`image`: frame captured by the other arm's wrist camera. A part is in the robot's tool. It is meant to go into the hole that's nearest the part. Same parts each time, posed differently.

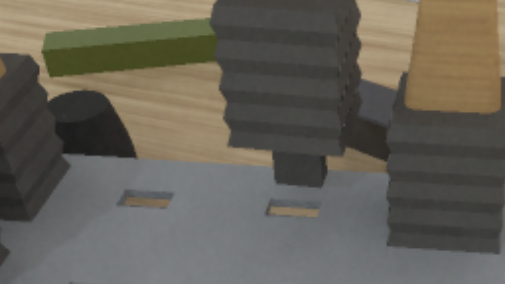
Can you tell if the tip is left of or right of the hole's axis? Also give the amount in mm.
Right, 3 mm

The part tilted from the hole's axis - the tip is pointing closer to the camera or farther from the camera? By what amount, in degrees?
0 degrees
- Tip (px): x=301, y=179

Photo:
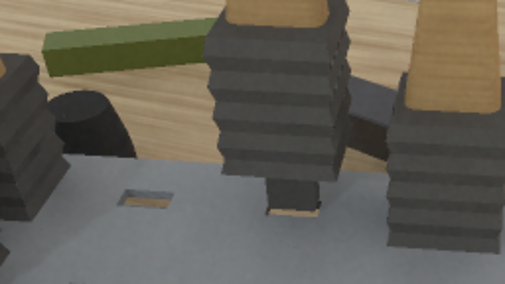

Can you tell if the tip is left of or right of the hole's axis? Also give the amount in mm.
0 mm

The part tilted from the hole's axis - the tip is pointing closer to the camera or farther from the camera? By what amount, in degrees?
0 degrees
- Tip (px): x=294, y=203

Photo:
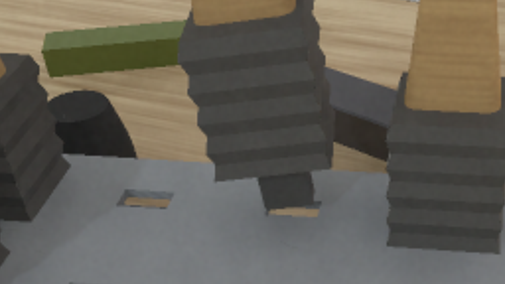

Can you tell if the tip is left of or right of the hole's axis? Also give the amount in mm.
0 mm

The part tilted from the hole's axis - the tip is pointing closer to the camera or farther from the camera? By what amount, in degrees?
Closer, 1 degree
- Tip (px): x=290, y=201

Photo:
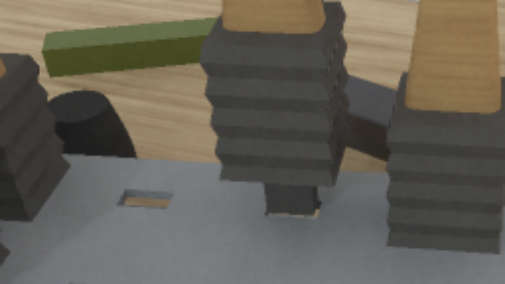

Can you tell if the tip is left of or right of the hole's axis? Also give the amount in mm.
0 mm

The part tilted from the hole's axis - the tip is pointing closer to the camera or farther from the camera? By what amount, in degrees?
0 degrees
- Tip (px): x=293, y=207

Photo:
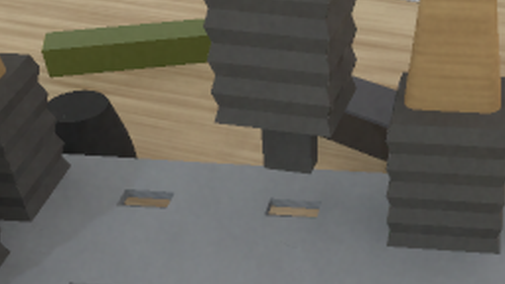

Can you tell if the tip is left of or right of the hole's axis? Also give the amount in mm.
Right, 1 mm

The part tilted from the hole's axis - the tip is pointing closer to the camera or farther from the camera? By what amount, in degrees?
Closer, 3 degrees
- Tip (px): x=291, y=165
